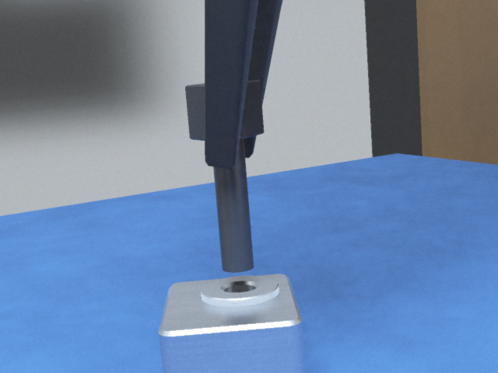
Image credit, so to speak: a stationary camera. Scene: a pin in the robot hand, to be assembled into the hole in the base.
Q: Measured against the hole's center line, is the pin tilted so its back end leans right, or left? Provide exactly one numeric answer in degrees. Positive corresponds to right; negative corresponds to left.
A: 0
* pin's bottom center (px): [238, 267]
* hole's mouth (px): [239, 286]
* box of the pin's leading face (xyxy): [222, 263, 253, 272]
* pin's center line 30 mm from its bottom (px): [231, 183]
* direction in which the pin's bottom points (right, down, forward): [0.08, 0.98, 0.17]
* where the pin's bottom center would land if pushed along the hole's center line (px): [239, 286]
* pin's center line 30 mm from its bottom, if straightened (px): [231, 183]
